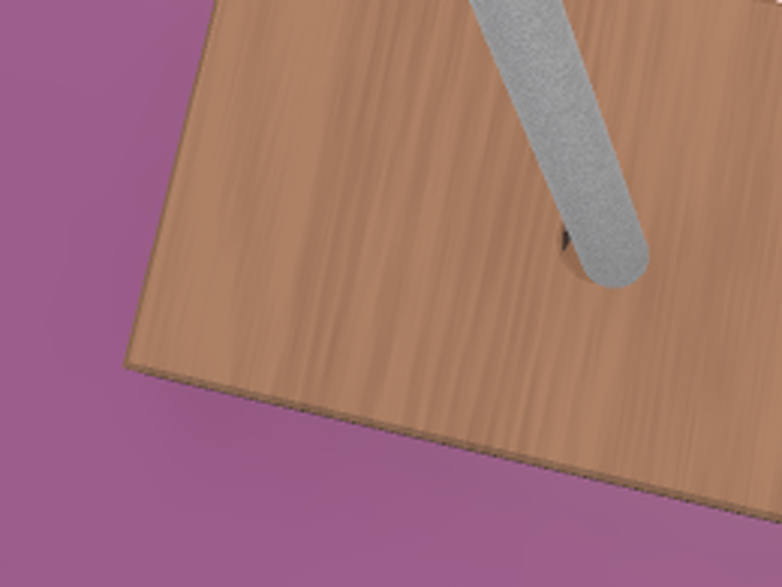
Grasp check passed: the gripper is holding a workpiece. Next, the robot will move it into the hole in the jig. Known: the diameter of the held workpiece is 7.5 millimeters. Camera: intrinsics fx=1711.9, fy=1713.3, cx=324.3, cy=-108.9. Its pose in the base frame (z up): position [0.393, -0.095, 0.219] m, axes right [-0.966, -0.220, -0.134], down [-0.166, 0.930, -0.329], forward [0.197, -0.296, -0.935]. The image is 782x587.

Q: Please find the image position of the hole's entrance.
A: [598, 241]

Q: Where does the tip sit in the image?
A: [614, 256]

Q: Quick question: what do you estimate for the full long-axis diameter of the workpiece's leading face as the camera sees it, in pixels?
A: 68 px

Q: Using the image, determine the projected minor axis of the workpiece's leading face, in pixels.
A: 62 px

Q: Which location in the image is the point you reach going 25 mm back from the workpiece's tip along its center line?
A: [574, 151]

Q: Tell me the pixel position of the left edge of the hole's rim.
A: [561, 242]

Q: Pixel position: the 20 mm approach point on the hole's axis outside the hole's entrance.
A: [601, 214]

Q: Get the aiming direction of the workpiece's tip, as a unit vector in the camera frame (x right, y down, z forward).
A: [0.29, 0.58, 0.76]

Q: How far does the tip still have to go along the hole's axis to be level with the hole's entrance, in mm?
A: Unclear from nearly end-on: probably 0 to 10 mm. A look from the side would help.

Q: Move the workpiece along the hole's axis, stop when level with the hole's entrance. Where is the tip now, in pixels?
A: [614, 259]

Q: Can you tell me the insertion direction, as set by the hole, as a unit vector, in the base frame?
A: [0.00, 0.00, -1.00]

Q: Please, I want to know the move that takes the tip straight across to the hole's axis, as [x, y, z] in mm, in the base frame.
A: [2.0, -1.7, 0.0]

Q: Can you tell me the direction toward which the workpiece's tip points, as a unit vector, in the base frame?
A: [-0.23, 0.25, -0.94]

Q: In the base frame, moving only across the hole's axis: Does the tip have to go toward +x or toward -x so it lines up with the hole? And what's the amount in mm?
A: +x, 2.0 mm

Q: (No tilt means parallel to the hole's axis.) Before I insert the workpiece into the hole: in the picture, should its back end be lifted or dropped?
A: Dropped

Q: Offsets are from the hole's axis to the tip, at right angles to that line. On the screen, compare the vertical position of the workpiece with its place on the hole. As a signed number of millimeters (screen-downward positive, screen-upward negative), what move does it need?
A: -2.1 mm

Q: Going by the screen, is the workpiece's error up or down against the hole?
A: The error is down on the screen.

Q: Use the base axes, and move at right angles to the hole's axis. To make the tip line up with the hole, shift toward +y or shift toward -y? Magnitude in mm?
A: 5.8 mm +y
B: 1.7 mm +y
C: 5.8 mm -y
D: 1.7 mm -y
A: D
